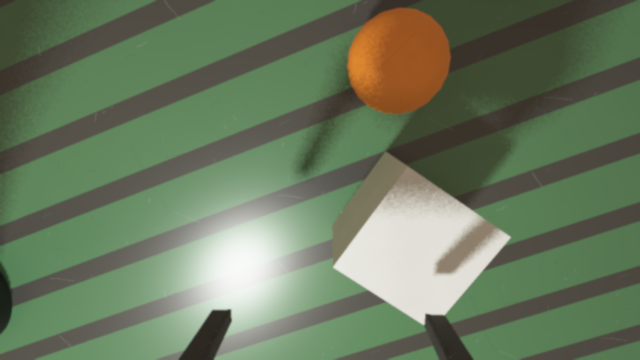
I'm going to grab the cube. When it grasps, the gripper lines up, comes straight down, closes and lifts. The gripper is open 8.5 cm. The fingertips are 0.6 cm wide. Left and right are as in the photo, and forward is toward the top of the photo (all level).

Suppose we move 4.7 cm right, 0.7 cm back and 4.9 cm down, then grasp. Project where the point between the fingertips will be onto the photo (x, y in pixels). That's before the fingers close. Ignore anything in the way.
(406, 278)

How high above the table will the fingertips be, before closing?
3.4 cm

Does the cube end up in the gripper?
No
